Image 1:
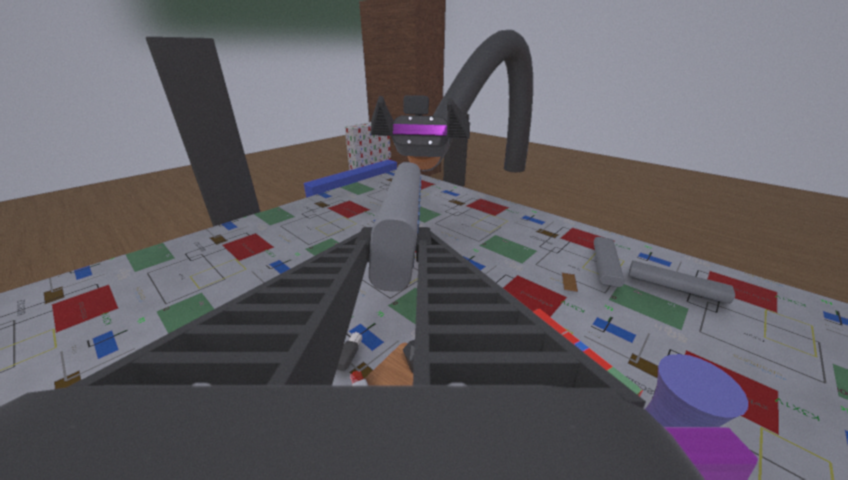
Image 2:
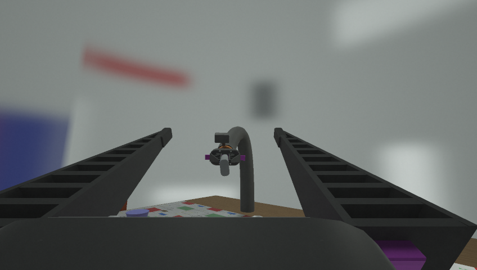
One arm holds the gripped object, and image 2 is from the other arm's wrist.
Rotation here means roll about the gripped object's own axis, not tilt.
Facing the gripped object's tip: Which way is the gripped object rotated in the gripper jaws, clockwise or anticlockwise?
Anticlockwise
